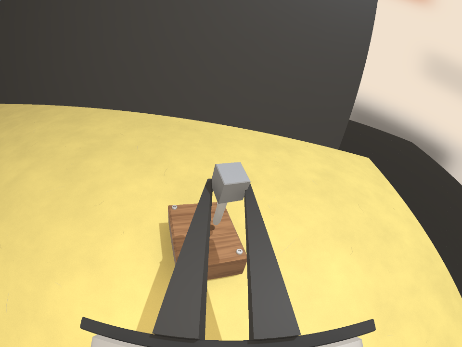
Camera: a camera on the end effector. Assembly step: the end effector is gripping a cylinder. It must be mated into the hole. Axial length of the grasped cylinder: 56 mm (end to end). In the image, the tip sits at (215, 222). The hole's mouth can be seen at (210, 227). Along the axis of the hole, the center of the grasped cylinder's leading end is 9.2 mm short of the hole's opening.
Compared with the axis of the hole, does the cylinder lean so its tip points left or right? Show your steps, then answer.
Tip at (215, 222)
50 mm back along its center line: (230, 179)
If it were straight, that would be at (224, 166)
The difference has a component of 7.4 px right
At about 1.64 px/mm, that's 7.4 / 1.64 = 4.5 mm
Its top leans asin(4.5 / 50) = 5° that way, so its tip points left
=> Left
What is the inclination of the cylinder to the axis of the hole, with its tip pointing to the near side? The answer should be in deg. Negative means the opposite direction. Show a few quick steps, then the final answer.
If it were straight, the cylinder would be seen about 45° from end-on
It's seen about 33° from end-on
Its top leans 45 - 33 = 12° to the near side, so its tip points to the far side
=> -12
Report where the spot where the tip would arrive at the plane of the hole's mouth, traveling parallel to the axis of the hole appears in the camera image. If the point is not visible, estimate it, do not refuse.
(214, 231)
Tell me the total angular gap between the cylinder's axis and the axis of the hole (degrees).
14°
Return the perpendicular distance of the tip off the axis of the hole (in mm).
4.8 mm
